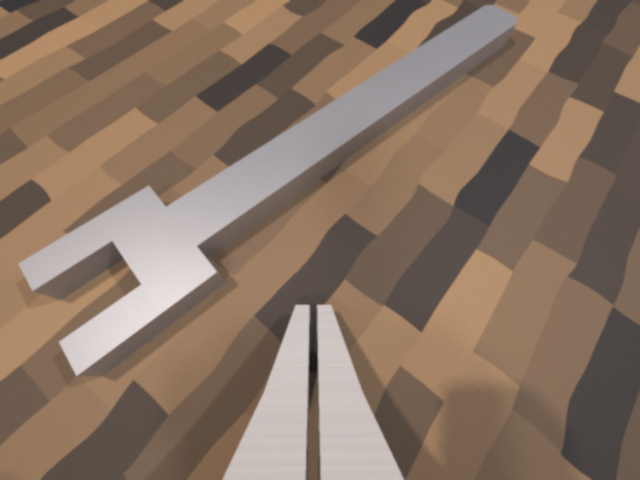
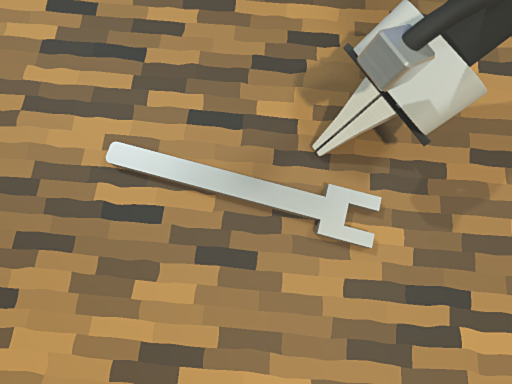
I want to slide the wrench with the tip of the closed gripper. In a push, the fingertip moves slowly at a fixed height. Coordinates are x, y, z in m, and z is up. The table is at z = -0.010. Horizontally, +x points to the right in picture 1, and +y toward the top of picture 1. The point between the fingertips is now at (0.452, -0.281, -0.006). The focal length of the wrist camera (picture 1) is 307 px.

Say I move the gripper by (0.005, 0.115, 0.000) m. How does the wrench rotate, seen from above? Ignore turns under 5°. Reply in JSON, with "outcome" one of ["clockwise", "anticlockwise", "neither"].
{"outcome": "neither"}

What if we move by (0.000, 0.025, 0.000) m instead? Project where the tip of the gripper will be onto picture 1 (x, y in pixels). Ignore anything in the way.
(313, 251)

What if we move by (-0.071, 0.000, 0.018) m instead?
(92, 300)

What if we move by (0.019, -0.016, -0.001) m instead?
(367, 357)
